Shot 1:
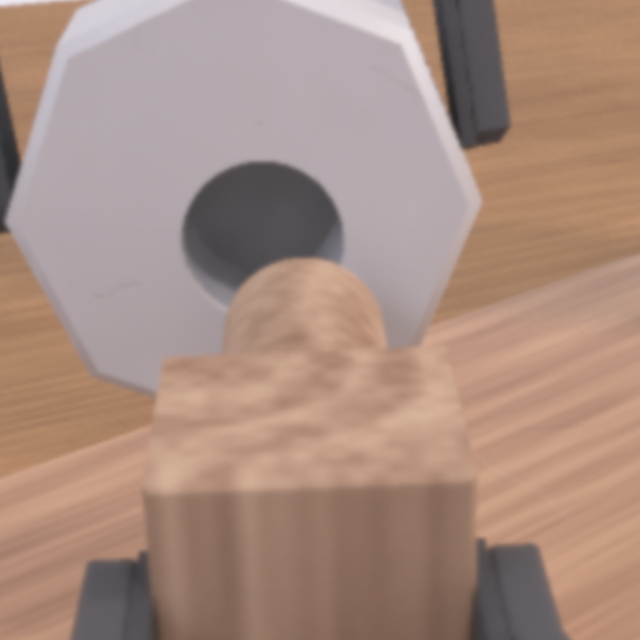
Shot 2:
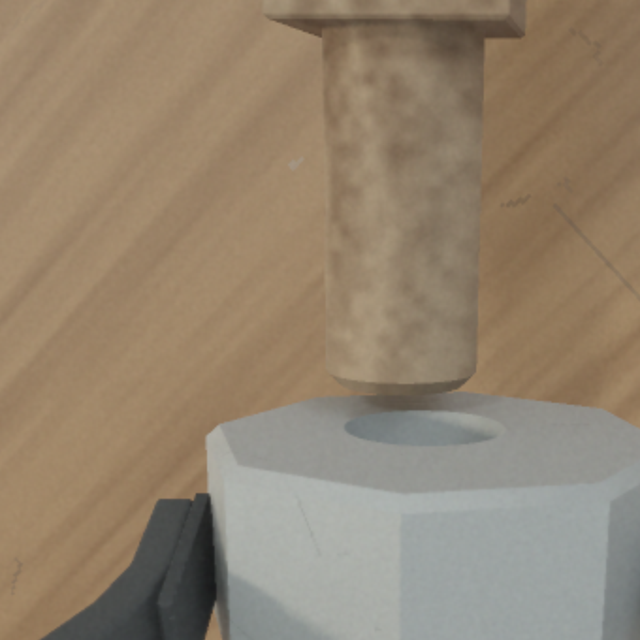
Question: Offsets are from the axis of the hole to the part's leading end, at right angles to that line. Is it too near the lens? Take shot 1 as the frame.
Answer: No
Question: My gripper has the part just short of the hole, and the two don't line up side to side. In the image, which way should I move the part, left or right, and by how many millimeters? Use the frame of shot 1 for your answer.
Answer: Left, 5.4 mm
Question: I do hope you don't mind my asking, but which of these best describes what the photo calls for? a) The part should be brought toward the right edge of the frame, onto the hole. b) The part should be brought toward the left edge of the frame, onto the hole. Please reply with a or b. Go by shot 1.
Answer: b
